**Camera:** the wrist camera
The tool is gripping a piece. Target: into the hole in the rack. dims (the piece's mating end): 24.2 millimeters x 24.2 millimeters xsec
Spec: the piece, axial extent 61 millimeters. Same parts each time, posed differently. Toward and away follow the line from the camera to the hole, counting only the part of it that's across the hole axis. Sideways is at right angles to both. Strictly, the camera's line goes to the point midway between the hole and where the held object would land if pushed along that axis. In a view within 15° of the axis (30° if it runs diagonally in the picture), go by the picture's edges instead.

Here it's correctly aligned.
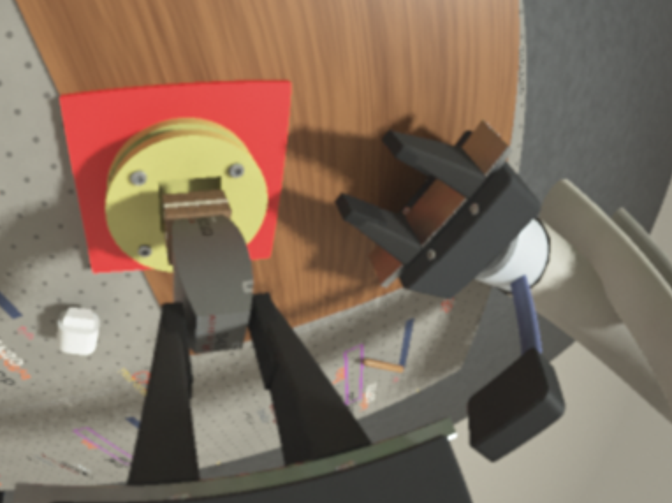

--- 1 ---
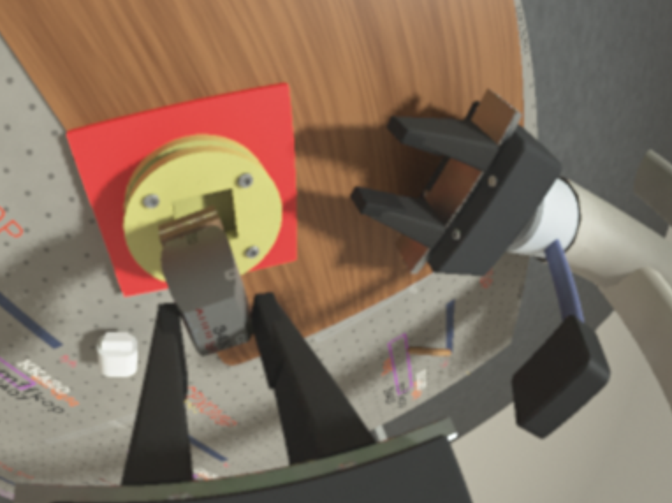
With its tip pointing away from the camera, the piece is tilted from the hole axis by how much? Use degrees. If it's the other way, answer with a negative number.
10
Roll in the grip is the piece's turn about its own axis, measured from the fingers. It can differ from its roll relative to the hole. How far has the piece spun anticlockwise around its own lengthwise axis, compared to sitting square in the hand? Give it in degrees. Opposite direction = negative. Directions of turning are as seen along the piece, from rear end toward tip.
18
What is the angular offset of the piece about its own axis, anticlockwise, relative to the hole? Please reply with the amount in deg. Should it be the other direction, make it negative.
9
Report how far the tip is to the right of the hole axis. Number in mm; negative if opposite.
-6.7
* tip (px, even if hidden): (194, 238)

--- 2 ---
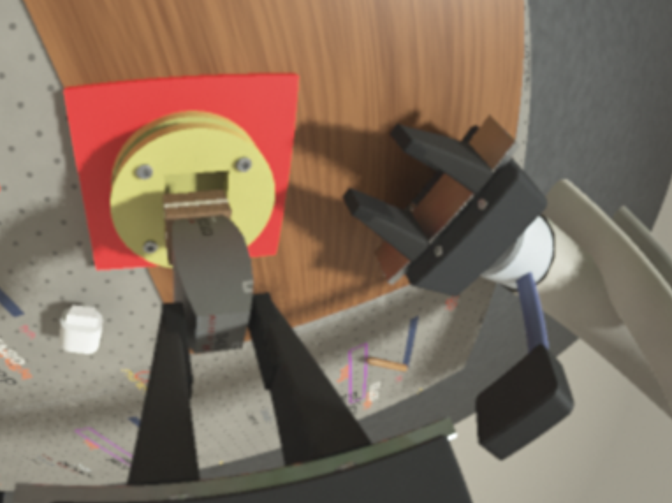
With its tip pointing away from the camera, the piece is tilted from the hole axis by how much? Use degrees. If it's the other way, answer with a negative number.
0
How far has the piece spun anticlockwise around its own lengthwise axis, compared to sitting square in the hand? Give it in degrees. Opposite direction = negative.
0
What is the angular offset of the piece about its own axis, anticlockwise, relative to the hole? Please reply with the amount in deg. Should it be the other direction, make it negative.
0
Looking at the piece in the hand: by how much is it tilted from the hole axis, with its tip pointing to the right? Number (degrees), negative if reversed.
0
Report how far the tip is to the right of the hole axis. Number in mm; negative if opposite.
-3.3
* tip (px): (192, 215)

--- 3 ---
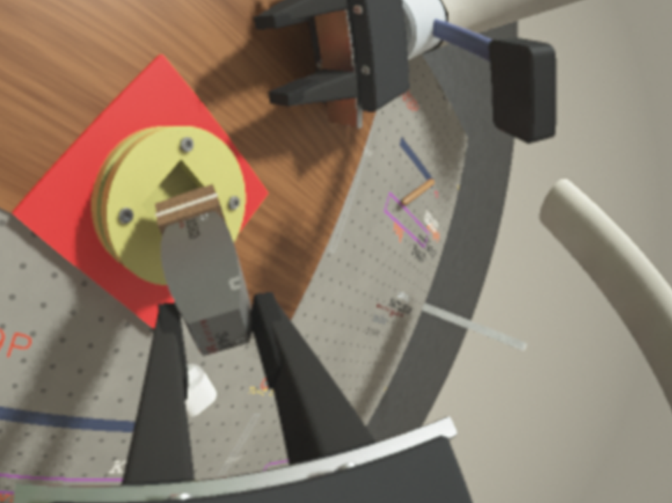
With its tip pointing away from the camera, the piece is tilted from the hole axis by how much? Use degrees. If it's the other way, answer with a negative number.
14
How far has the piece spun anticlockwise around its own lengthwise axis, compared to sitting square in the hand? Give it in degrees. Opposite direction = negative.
17
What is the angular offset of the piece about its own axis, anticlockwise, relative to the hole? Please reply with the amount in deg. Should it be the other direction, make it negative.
-18
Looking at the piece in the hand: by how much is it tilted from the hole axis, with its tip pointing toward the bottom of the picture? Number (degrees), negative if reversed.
-29
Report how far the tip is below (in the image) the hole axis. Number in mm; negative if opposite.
3.9
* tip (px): (192, 215)

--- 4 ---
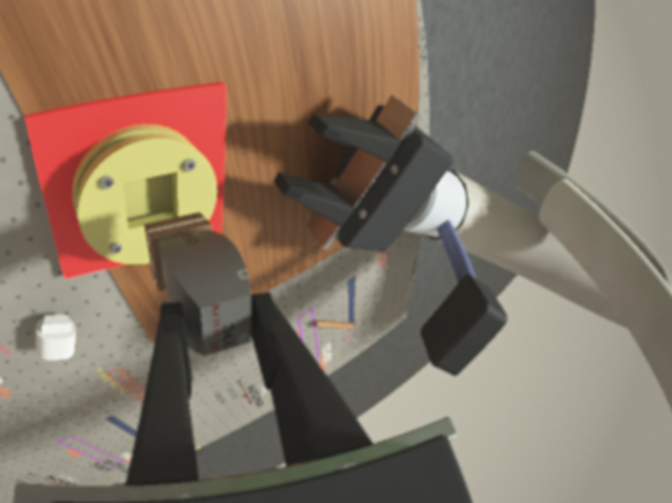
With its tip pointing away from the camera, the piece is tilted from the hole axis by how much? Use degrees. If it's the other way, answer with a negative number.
14
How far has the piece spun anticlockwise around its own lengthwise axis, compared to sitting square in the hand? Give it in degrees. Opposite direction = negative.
5
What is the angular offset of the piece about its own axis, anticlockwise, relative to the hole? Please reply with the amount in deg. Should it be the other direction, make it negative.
2
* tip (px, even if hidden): (174, 242)

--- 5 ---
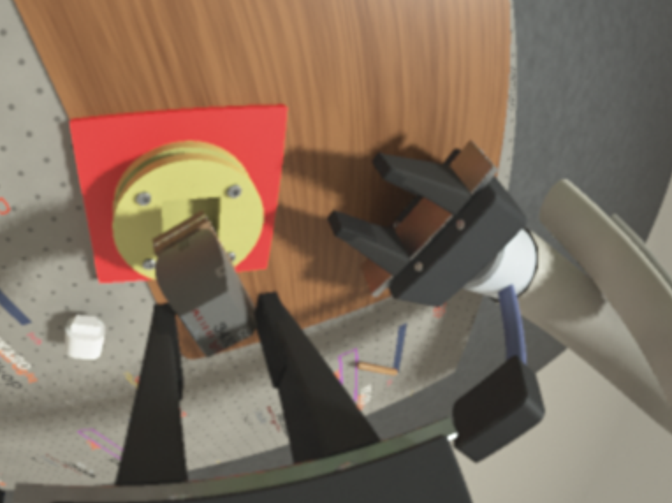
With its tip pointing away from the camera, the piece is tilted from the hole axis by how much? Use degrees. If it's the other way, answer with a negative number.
16
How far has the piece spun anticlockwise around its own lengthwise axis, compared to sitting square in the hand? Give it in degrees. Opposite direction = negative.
27
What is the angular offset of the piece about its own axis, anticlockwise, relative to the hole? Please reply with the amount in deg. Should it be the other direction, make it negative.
27
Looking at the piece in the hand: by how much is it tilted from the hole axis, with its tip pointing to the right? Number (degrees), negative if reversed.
-3
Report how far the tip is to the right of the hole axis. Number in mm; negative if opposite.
-2.6
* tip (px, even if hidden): (190, 245)
